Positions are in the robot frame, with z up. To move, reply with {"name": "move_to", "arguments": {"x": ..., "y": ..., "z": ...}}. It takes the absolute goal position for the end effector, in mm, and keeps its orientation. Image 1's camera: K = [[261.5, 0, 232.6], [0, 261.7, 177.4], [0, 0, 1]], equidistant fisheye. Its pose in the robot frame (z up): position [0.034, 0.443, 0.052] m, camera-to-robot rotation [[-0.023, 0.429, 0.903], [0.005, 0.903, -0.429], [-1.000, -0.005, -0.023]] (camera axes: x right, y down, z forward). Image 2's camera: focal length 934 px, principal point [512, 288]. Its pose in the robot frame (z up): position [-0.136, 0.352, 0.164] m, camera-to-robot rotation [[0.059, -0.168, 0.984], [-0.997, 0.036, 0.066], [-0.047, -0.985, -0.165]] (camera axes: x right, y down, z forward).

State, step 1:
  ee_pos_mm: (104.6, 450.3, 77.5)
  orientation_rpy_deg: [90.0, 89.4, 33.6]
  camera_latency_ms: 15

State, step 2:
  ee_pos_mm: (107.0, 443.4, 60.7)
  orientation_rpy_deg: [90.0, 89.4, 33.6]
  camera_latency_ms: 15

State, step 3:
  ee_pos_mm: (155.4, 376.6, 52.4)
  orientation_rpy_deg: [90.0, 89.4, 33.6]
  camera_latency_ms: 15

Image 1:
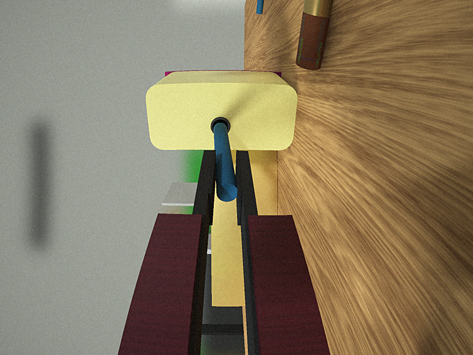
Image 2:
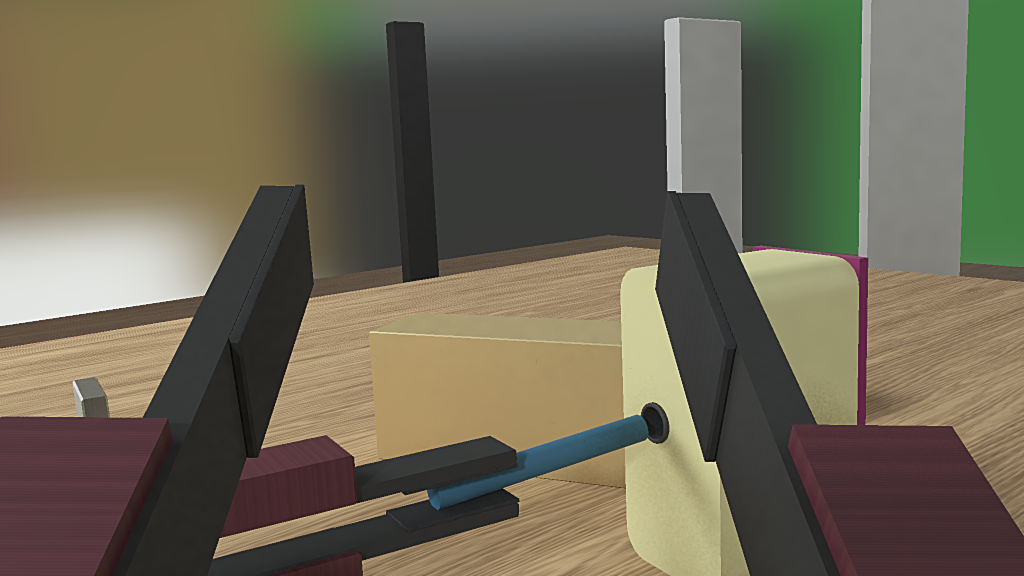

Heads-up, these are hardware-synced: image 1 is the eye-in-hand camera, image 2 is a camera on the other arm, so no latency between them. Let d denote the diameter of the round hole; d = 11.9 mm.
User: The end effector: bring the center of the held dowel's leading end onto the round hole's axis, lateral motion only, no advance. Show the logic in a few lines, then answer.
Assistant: Now at (155.4, 376.6, 52.4)
Move by (0.7, 0.5, 0.0)
x: 155.4 + 0.7 = 156.1
y: 376.6 + 0.5 = 377.1
z: 52.4 + 0.0 = 52.4
=> {"name": "move_to", "arguments": {"x": 156.1, "y": 377.1, "z": 52.4}}
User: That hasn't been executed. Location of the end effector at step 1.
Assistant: (104.6, 450.3, 77.5)
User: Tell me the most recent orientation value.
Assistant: [90.0, 89.4, 33.6]
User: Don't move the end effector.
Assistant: {"name": "move_to", "arguments": {"x": 155.4, "y": 376.6, "z": 52.4}}
